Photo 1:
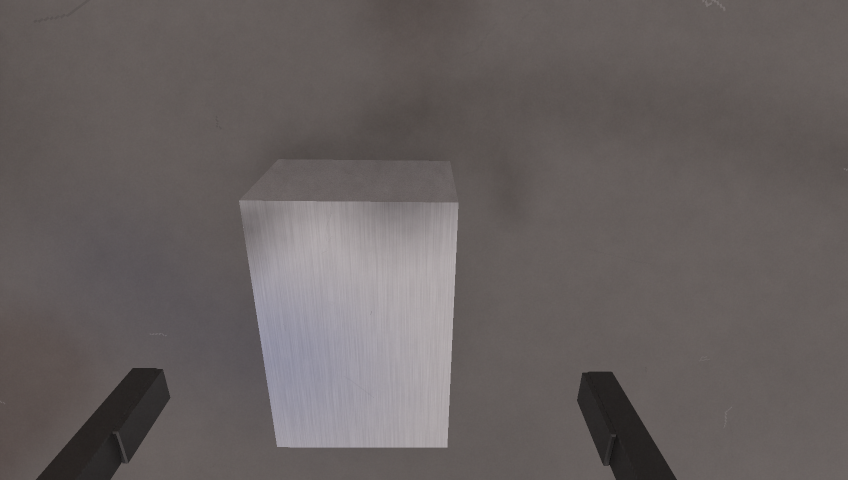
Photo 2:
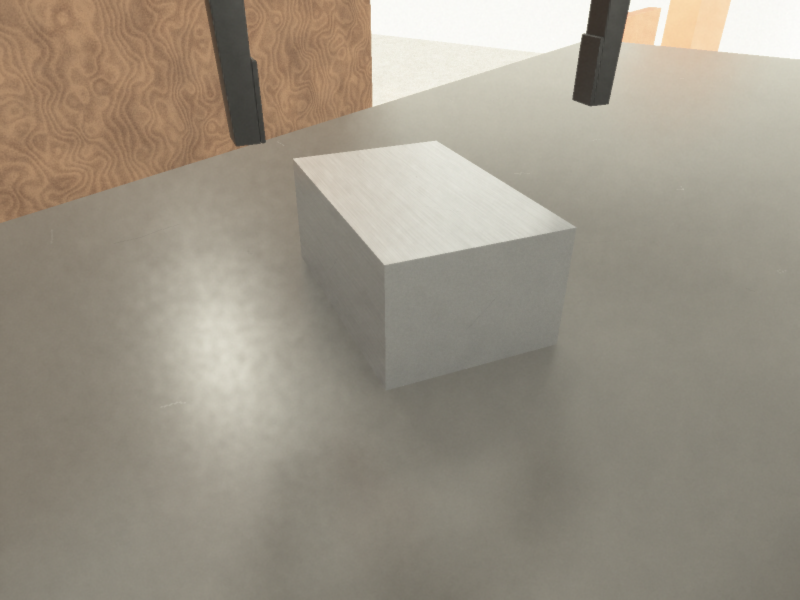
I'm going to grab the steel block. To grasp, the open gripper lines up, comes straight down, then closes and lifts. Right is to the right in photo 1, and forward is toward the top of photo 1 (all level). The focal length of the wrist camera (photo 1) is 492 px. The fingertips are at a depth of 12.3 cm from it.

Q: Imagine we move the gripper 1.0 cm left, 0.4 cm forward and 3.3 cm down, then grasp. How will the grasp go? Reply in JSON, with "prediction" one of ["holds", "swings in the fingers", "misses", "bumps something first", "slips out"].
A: {"prediction": "holds"}

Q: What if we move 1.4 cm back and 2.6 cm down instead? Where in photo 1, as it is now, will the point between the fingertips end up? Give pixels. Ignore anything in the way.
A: [383, 362]
